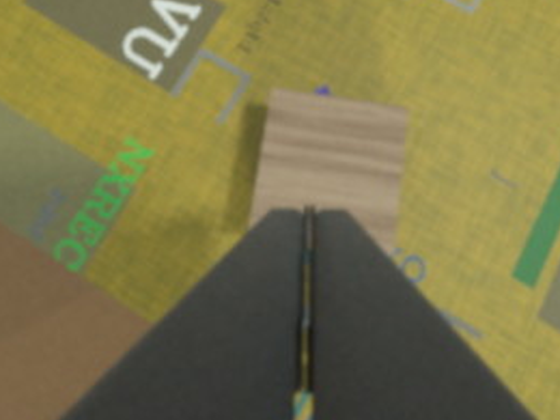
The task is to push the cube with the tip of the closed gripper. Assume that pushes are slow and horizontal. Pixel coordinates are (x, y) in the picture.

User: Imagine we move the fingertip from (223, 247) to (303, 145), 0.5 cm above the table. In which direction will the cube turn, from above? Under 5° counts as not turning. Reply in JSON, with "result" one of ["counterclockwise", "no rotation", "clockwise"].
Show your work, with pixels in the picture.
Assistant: In the picture, it goes mostly up.
The center of mass is at (328, 171).
The push's line passes left of the center of mass.
Pushing up, left of the center of mass, turns it clockwise.
Answer: {"result": "clockwise"}
